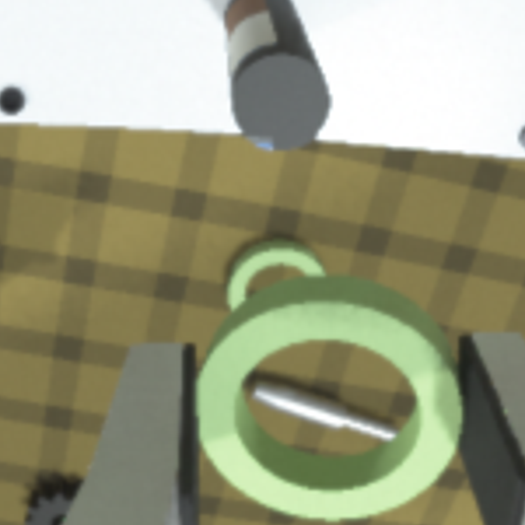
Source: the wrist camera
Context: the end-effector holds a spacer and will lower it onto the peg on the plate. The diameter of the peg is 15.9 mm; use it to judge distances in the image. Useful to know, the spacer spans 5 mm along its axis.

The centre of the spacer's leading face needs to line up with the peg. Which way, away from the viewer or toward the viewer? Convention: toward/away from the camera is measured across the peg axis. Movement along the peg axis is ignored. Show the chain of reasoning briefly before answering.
Leading end at (330, 386), peg at (281, 103)
Gap along the axis ≈ 66.6 mm
Pushed straight on, it lands at (281, 144)
Its miss has a component of 40.3 px away from the viewer
Scale that way ≈ 5.98 px/mm
Offset = 40.3 / 5.98 = 6.7 mm
Answer: toward
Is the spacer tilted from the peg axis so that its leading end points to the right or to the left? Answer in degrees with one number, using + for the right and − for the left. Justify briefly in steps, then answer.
Leading end at (330, 386)
10 mm back along its center line: (324, 450)
If it were straight, that would be at (342, 451)
The difference has a component of 18.2 px to the left
At about 11.44 px/mm, that's 18.2 / 11.44 = 1.6 mm
Its rear end leans asin(1.6 / 10) = 9° that way, so its leading end points to the right
Answer: 9
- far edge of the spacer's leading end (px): (349, 483)
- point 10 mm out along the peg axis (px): (286, 124)
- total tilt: 9°
